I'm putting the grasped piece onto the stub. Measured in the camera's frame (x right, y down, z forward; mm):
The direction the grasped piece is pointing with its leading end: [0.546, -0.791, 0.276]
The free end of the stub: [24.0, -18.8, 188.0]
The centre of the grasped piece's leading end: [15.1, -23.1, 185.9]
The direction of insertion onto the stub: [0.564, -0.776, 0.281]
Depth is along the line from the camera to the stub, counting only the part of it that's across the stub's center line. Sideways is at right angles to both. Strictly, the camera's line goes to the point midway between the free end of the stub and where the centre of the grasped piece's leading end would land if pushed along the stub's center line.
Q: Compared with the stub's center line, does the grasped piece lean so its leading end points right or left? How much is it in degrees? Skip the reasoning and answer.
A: left, 1 degree
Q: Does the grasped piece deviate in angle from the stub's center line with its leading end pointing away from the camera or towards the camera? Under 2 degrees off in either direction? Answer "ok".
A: ok
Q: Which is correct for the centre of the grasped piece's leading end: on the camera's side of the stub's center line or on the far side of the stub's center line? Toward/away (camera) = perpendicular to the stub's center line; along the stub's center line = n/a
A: camera's side
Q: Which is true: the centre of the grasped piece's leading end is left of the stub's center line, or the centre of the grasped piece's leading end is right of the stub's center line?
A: left
